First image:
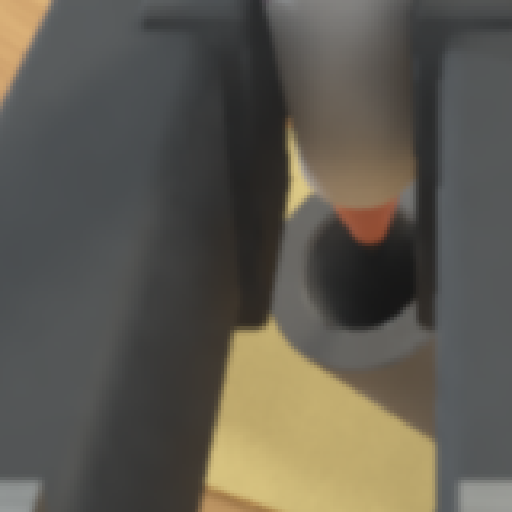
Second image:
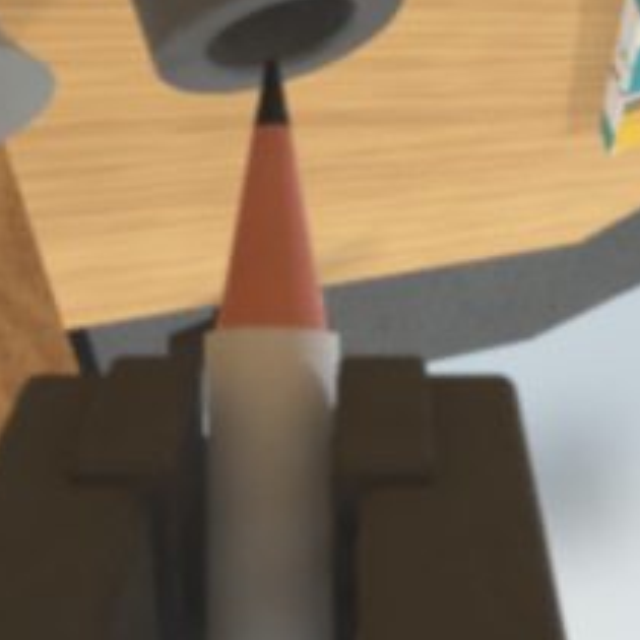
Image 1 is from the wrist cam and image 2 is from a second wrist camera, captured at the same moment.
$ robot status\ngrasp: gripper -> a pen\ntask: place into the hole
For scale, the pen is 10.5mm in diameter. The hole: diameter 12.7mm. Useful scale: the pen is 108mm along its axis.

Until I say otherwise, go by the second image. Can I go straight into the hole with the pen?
Not yet. Swing the pen's back end 19° to the right, pivoting on its leading end. Shift the pen 1.4 mm to the right and 1.0 mm nearer to the camera. Then push it straight in.
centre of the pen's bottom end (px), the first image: [372, 249]
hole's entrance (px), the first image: [363, 265]
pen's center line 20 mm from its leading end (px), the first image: [361, 160]
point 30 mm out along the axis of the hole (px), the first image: [226, 149]
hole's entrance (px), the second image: [282, 37]
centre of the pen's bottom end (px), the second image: [272, 61]
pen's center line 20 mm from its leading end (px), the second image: [272, 312]
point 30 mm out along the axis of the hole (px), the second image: [403, 396]
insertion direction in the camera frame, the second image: [-0.32, -0.95, 0.05]
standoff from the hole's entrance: 1.2 mm
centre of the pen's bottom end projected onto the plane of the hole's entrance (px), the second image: [267, 47]
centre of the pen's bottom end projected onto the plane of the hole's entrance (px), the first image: [376, 253]
